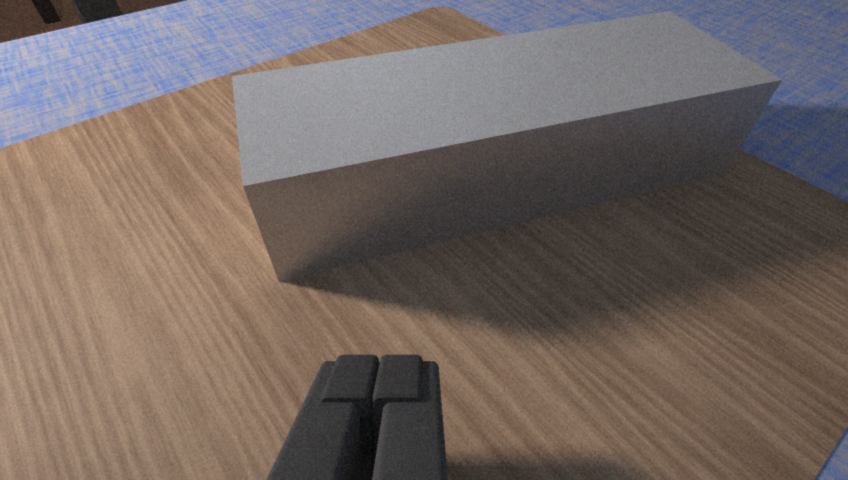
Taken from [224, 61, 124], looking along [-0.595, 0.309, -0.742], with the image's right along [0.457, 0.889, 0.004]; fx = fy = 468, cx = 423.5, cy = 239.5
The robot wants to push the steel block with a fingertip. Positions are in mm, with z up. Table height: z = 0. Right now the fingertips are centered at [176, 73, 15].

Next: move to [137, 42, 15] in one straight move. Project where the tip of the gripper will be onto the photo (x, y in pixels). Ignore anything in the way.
[216, 320]

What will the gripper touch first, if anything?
Nothing
